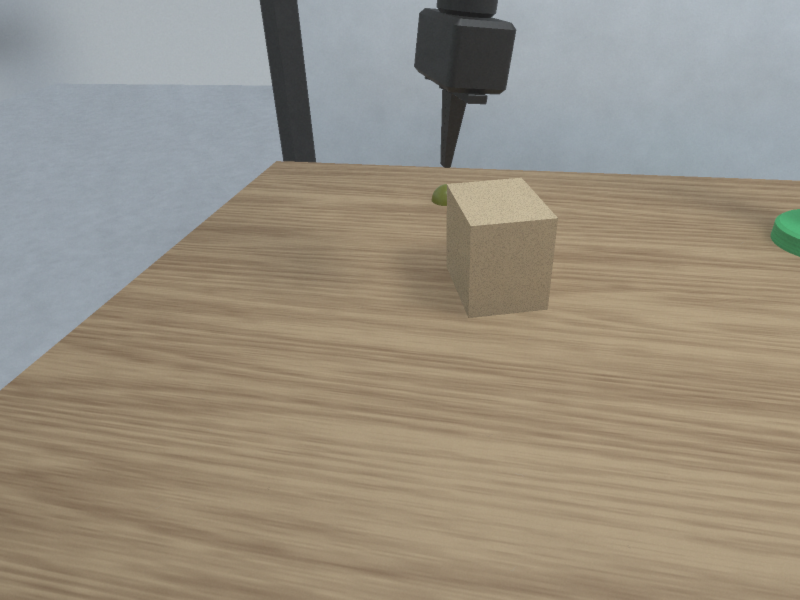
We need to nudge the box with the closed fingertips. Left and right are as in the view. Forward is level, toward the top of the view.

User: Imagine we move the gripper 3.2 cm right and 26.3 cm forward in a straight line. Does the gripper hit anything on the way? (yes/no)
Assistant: no
